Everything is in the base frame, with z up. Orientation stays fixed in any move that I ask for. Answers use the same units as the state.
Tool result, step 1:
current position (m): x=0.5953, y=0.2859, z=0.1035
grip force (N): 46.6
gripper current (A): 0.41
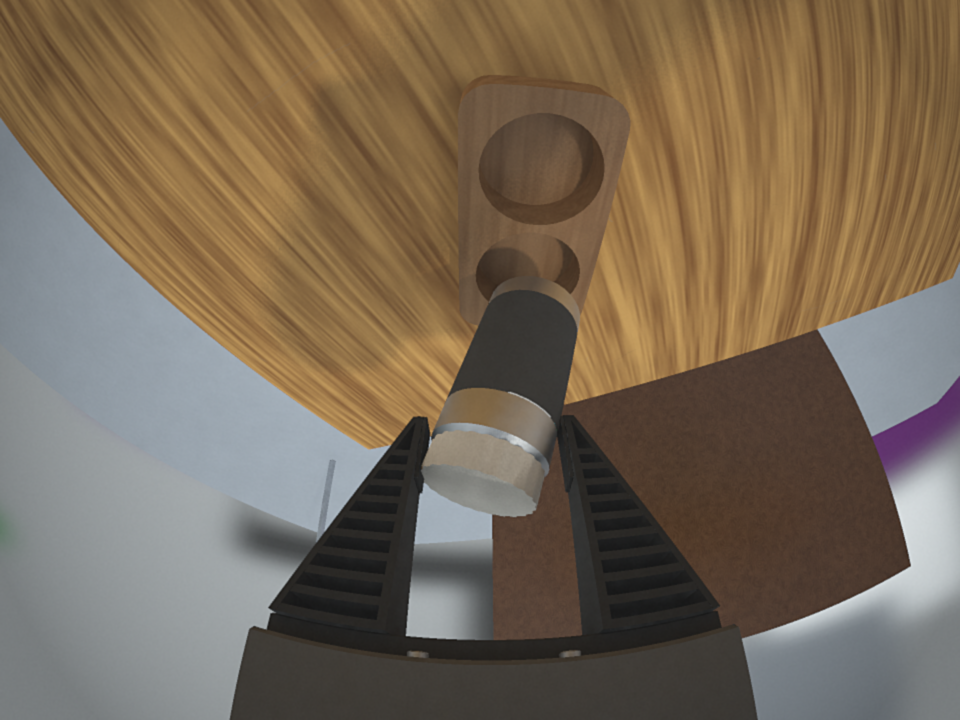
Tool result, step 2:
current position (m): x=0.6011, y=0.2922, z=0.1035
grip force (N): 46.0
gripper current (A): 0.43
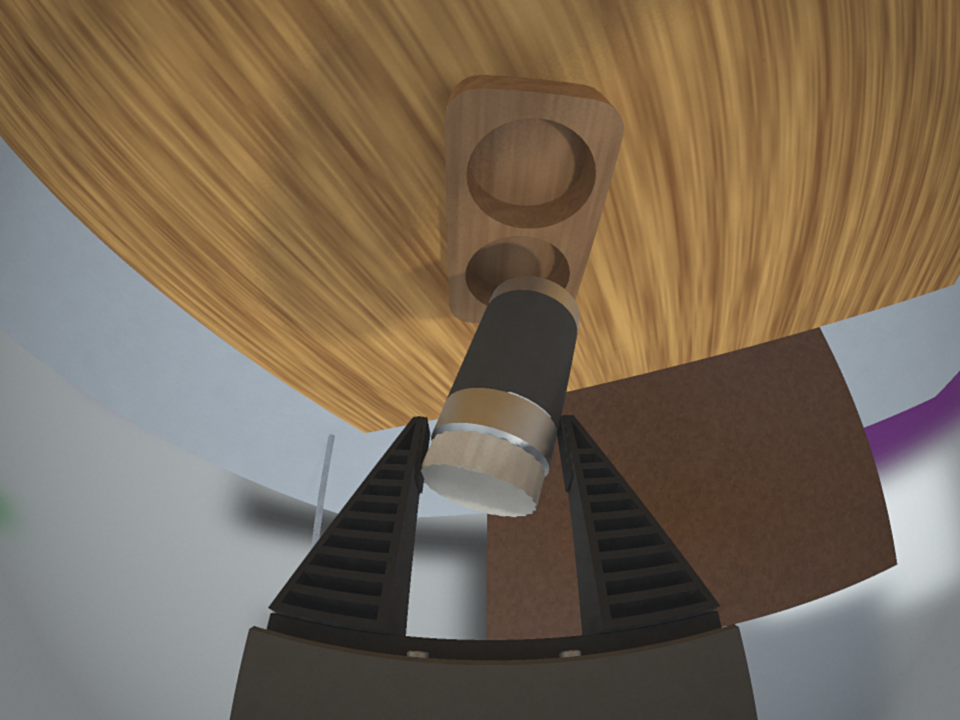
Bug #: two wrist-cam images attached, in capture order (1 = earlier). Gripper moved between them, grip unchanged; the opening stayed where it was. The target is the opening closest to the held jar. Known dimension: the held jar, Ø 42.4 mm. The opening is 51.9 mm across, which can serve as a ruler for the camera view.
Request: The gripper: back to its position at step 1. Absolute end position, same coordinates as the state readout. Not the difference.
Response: x=0.5953, y=0.2859, z=0.1035

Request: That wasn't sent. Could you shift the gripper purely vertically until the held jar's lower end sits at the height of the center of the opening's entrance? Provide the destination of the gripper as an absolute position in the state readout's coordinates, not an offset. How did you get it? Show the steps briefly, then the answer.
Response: Now at x=0.6011, y=0.2922, z=0.1035
Move by x=0.0000, y=0.0000, z=-0.0202
x: 0.6011 + 0.0000 = 0.6011
y: 0.2922 + 0.0000 = 0.2922
z: 0.1035 - 0.0202 = 0.0833
Final answer: x=0.6011, y=0.2922, z=0.0833
